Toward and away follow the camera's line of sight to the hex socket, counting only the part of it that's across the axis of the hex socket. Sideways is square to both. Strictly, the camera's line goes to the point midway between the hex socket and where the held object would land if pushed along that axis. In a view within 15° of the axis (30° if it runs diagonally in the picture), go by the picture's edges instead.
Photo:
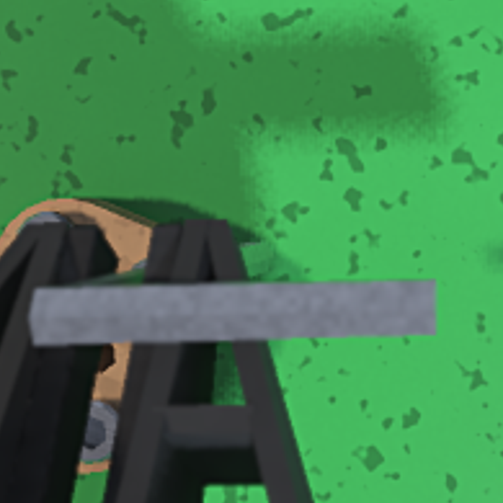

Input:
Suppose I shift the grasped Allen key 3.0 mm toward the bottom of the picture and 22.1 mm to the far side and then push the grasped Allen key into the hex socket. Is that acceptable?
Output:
Not yet. Twist the grasped Allen key 23 degrees clockwise, as seen from its back end. Then make that move, and slide it straight in.
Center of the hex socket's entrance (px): (99, 355)
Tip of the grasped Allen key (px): (258, 256)
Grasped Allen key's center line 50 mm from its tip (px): (117, 300)
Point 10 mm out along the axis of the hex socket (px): (66, 371)
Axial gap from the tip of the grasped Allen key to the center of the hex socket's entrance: 8.7 mm
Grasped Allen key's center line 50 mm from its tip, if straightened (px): (97, 315)
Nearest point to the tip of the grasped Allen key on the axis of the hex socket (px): (71, 369)
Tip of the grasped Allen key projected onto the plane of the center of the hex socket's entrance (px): (274, 250)
